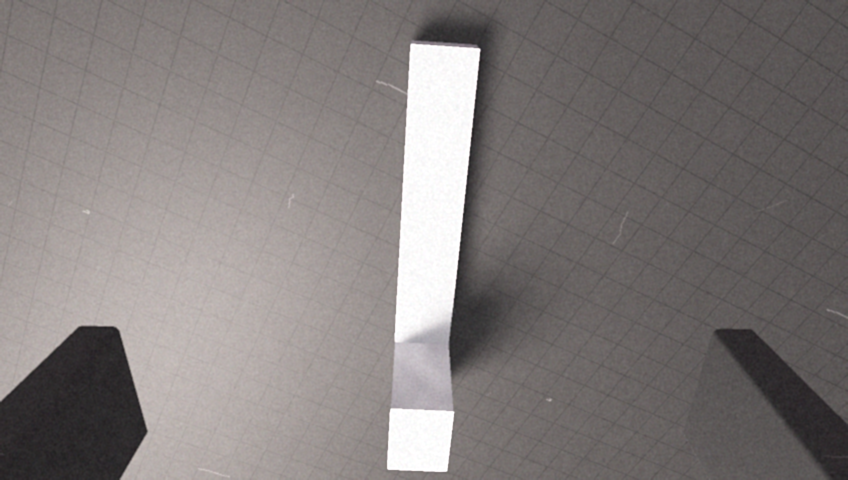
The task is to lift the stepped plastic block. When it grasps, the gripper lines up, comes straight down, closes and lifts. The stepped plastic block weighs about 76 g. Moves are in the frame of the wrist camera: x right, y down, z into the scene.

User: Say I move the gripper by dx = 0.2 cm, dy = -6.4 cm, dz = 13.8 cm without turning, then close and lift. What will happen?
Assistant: It's held firmly, and lifts cleanly.

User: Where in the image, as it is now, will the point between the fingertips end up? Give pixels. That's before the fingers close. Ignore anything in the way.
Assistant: [426, 134]

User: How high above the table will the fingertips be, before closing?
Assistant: 0.7 cm

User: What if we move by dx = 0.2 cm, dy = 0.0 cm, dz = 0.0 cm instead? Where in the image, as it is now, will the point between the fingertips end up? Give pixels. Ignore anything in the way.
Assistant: [433, 384]

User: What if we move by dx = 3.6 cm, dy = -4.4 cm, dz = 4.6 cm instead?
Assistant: [573, 143]

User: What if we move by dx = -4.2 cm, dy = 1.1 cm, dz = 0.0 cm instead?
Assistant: [142, 455]

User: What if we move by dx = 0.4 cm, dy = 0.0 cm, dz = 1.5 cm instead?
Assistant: [443, 362]

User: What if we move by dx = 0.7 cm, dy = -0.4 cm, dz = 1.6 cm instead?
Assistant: [456, 338]

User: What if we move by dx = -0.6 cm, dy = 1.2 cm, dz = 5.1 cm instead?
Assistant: [394, 379]

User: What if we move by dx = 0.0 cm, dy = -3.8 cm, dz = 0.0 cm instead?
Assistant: [417, 131]
